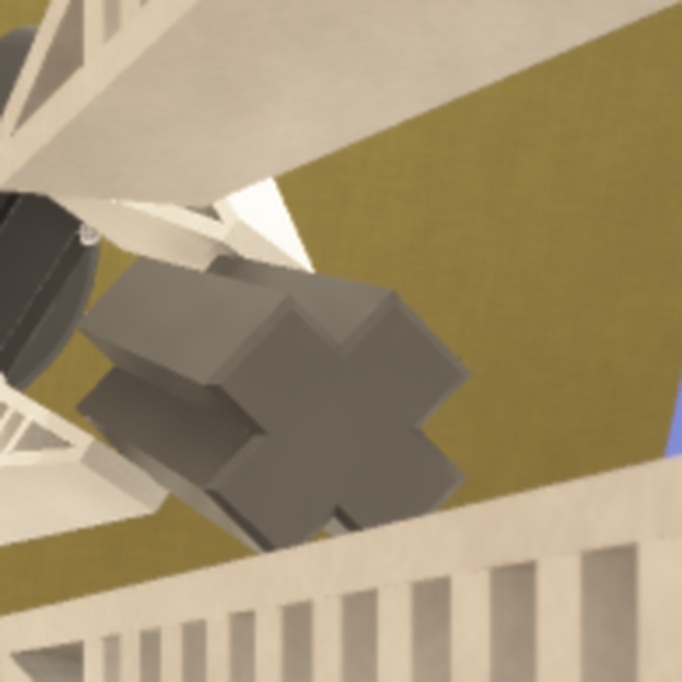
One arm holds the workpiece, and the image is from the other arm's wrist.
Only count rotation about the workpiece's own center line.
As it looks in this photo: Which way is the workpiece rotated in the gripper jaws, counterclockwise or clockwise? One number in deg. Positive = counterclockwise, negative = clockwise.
-10
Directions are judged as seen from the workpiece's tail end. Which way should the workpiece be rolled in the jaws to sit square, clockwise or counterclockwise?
Clockwise
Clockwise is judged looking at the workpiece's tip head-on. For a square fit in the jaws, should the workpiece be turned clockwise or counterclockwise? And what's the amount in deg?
10° counterclockwise
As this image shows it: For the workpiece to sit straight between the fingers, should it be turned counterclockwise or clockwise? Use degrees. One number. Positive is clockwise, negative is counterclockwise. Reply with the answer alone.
-10
